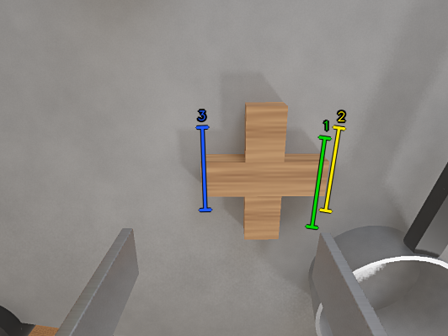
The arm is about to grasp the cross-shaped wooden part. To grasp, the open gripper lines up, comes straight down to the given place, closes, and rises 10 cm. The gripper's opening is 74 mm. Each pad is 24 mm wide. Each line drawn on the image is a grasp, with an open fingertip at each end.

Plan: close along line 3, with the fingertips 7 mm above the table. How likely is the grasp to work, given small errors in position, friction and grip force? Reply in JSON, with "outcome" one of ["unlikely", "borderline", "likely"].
{"outcome": "likely"}
